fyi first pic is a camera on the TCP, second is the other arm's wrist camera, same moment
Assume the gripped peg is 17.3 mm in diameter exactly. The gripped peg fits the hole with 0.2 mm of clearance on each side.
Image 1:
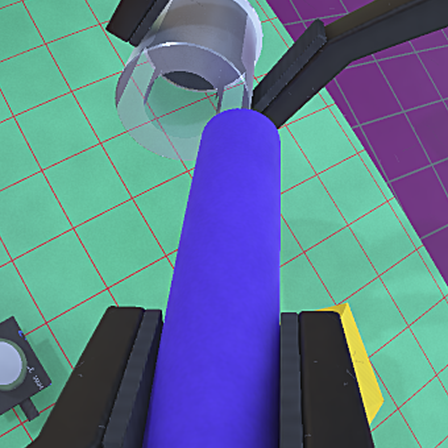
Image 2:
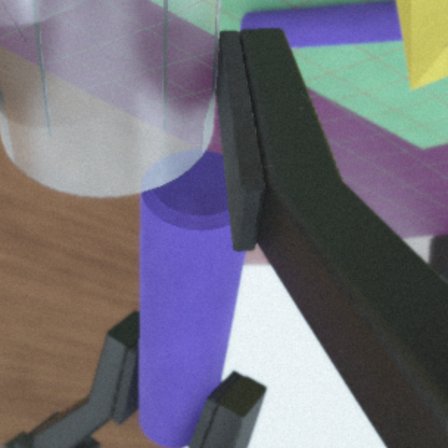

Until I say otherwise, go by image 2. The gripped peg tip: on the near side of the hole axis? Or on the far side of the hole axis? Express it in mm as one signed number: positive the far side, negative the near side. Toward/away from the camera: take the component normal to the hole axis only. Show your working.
Image 2: leading end at [199, 181], hole at [106, 120]
Image 1: leading end at [240, 140], hole at [181, 105]
Let g be the gap along the axis, d the offset away from image 2's camera, and s the offset to the right in image 2
s ≈ 13.6 mm
In image 2 it looks 10.0 mm out along the axis: 0.75 g - 0.65 d + 0.06 s = 10.0
In image 1 it looks 3.9 mm out along the axis: 0.51 g + 0.81 d + 0.29 s = 3.9
Solving: g = 7.9 mm, d = -5.0 mm
Answer: -5.0
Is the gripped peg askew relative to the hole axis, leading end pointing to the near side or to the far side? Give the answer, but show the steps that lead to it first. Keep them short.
Leading end at [199, 181]
50 mm back along its center line: [183, 352]
If it were straight, that would be at [188, 345]
The difference has a component of 7.3 px to the near side
At about 4.13 px/mm, that's 7.3 / 4.13 = 1.8 mm
Its tail end leans asin(1.8 / 50) = 2° that way, so its leading end points to the far side
Answer: far side
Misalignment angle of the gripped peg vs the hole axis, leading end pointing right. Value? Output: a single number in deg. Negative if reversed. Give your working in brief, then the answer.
Leading end at [199, 181]
50 mm back along its center line: [183, 352]
If it were straight, that would be at [188, 345]
The difference has a component of 5.8 px left
At about 5.0 px/mm, that's 5.8 / 5.0 = 1.2 mm
Its tail end leans asin(1.2 / 50) = 1° that way, so its leading end points right
Answer: 1
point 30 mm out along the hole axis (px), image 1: [160, 184]
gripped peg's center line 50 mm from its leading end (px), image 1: [223, 306]
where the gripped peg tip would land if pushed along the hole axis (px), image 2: [201, 143]
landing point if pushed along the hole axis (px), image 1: [242, 121]
